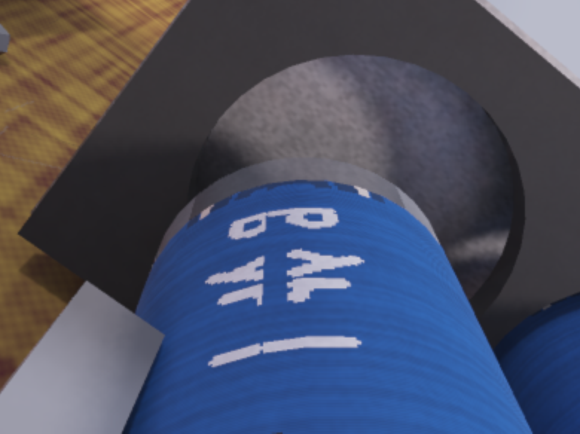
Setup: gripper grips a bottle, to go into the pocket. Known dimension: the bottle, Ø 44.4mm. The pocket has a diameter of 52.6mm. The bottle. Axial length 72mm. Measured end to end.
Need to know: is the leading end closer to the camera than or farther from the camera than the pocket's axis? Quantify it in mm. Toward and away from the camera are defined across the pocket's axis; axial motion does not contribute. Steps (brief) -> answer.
Leading end at [300, 282], pocket at [354, 221]
Gap along the axis ≈ 2.5 mm
Pushed straight in, it lands at [301, 273]
Its miss has a component of 54.2 px farther from the camera
Scale that way ≈ 5.78 px/mm
Offset = 54.2 / 5.78 = 9.4 mm
Final answer: 9.4 mm farther

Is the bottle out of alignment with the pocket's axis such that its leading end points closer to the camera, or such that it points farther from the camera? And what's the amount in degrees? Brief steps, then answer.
If it were straight, the bottle would be seen about 33° from end-on
It's seen about 37° from end-on
Its rear end leans 37 - 33 = 4° farther from the camera, so its leading end points closer to the camera
Final answer: 4 degrees closer

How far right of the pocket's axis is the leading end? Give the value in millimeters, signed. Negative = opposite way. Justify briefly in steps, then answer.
Leading end at [300, 282], pocket at [354, 221]
Gap along the axis ≈ 2.5 mm
Pushed straight in, it lands at [301, 273]
Its miss has a component of 52.3 px left
Scale that way ≈ 6.35 px/mm
Offset = 52.3 / 6.35 = 8.2 mm
Final answer: -8.2
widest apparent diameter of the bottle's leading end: 260 px
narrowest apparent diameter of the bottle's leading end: 220 px
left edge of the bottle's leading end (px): [168, 286]
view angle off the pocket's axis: 27 degrees
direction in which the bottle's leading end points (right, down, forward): [-0.06, -0.28, 0.96]
